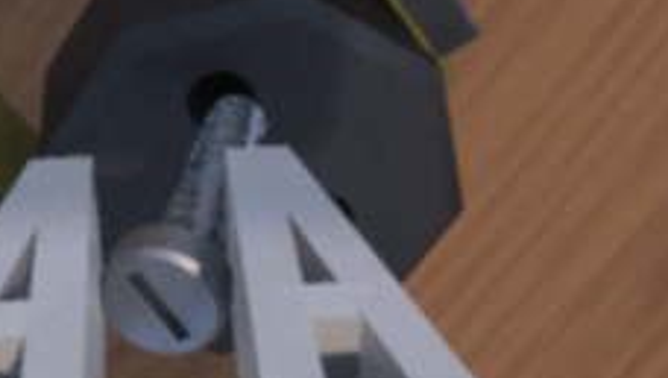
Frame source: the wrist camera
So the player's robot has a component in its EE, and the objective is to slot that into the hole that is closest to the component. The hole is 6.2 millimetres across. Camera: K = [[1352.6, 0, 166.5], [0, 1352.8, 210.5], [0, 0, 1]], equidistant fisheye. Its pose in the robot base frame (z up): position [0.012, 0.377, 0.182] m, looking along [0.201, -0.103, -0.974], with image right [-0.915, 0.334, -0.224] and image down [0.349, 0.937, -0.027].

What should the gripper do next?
Tilt the component's tail end 16° to the right, pivoting on its tip. Shift the component 1.2 mm to the left. Then guide it straight in.

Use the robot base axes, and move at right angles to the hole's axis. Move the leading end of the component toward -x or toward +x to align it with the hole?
+x

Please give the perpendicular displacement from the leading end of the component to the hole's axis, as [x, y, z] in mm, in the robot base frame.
[1.2, -0.4, 0.3]

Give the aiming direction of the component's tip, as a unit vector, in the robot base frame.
[-0.26, -0.51, -0.82]

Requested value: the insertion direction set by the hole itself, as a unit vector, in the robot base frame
[0.00, -0.62, -0.78]
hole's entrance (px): (221, 101)
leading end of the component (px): (238, 119)
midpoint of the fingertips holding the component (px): (162, 220)
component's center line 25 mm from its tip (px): (165, 293)
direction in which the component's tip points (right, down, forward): [0.25, -0.55, 0.80]
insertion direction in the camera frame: [-0.03, -0.56, 0.83]
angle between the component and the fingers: 17°
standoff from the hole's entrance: 3.3 mm
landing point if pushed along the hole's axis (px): (235, 101)
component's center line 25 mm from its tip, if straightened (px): (264, 297)
